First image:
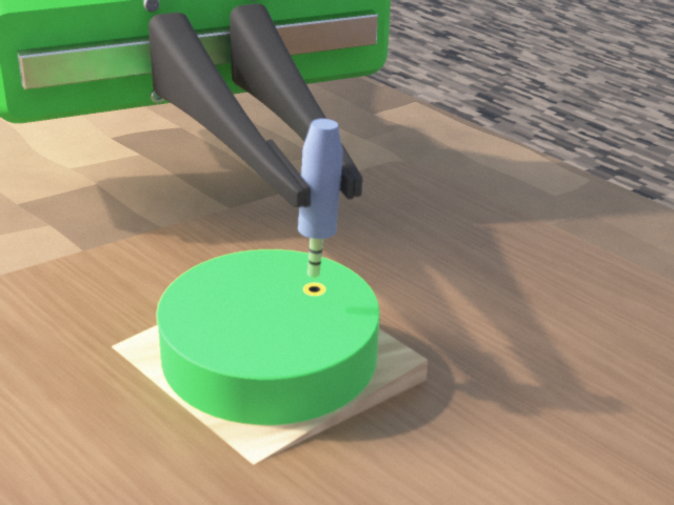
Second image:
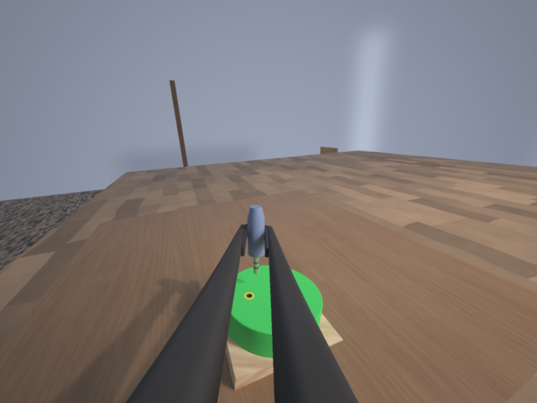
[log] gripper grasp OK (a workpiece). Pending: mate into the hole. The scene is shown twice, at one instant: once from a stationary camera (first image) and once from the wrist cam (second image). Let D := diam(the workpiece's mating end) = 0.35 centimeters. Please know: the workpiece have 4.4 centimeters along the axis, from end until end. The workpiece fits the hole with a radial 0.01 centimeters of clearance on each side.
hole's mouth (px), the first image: [314, 289]
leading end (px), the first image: [313, 275]
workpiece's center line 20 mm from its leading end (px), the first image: [318, 209]
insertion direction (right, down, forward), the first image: [-0.03, 0.85, 0.53]
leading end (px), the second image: [256, 273]
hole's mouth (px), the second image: [249, 295]
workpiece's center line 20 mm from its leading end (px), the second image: [256, 244]
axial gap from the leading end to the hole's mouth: 10.3 mm
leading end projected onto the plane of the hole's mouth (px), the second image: [255, 287]
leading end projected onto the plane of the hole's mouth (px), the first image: [313, 307]

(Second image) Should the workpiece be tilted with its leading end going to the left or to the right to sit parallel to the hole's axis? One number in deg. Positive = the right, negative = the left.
-3

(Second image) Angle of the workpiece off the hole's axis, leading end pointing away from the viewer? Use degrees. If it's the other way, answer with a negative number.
1

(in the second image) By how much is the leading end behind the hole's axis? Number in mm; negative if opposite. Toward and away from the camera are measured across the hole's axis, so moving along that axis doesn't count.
8.0

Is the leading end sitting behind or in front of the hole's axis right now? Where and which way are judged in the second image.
behind
